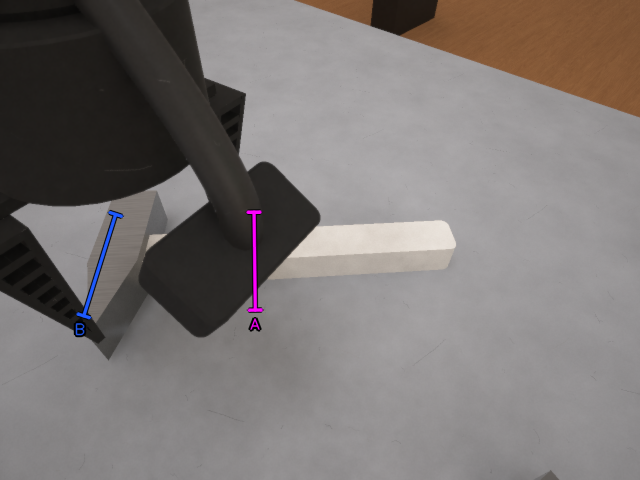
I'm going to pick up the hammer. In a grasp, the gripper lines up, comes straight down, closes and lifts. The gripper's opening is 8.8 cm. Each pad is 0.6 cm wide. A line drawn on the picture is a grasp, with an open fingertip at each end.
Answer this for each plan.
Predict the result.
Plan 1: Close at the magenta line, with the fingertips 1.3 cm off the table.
It swings in the fingers, since they grip too far from its center of mass.
